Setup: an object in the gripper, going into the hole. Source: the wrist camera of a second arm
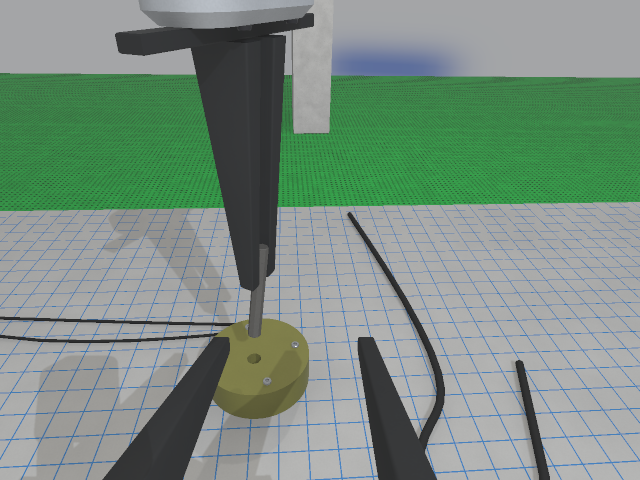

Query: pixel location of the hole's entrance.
(254, 358)
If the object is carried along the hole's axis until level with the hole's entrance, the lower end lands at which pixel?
(256, 358)
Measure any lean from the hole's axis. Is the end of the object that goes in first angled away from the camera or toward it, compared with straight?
toward
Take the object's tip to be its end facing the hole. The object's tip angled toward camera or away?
toward
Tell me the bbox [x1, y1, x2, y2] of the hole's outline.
[247, 353, 261, 363]
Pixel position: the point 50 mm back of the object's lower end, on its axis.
(260, 256)
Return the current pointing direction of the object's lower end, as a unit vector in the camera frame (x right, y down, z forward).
[-0.13, 0.90, 0.42]
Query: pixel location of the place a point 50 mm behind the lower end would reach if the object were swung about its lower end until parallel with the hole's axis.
(248, 261)
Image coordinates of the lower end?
(254, 334)
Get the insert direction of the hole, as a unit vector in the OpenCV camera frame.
[-0.02, 0.85, 0.53]
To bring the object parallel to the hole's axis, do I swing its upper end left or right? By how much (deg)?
Left, 7.4°
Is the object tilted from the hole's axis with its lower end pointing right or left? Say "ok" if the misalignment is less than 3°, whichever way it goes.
Left
